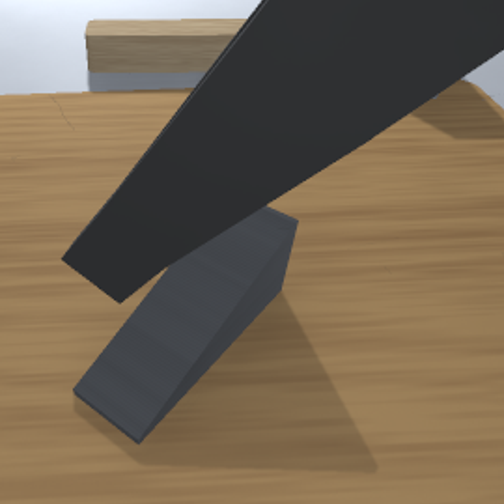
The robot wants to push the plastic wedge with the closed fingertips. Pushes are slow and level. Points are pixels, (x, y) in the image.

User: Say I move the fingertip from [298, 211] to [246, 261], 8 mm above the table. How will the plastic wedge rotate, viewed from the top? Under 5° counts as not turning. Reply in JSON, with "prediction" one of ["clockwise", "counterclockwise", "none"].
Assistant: {"prediction": "none"}
